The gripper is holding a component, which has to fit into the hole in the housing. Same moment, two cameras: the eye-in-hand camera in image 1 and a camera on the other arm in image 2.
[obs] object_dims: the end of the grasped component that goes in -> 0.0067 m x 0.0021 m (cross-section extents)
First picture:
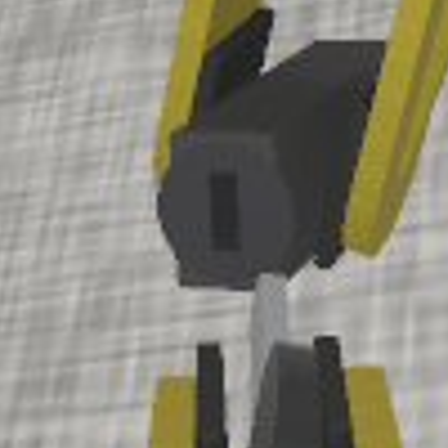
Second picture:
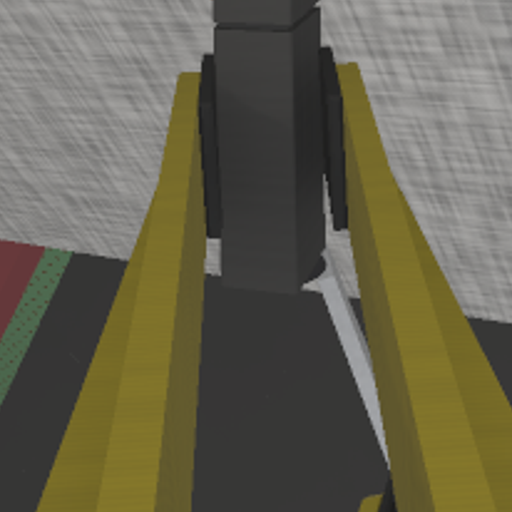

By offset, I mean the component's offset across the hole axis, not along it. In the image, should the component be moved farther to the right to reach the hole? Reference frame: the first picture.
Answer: No
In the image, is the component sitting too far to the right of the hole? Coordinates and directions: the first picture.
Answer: Yes
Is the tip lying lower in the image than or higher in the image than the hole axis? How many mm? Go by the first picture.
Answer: lower, 7.4 mm
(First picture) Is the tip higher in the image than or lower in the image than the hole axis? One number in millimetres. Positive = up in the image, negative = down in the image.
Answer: -7.4
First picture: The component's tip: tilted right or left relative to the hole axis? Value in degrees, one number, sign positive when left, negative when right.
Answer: 20
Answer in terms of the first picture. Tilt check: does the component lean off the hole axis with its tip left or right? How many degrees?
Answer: left, 20 deg
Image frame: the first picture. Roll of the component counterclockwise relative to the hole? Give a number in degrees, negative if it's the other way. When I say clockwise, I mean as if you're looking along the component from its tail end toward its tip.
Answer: -14
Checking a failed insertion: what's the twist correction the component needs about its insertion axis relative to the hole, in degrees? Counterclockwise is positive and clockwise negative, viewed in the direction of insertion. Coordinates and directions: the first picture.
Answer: 14°
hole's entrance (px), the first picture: [224, 211]
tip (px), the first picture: [265, 299]
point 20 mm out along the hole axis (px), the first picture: [136, 281]
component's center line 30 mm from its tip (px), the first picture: [272, 435]
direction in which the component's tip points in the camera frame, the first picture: [-0.04, -0.19, 0.98]
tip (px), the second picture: [317, 246]
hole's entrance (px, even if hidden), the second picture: [275, 264]
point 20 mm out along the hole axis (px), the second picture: [279, 419]
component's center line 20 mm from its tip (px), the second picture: [373, 392]
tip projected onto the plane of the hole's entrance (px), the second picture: [317, 242]
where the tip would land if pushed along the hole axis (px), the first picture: [267, 297]
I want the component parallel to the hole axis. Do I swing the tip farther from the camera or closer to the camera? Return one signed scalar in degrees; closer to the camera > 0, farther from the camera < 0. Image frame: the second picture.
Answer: 5
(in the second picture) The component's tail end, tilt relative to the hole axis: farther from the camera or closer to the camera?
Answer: closer
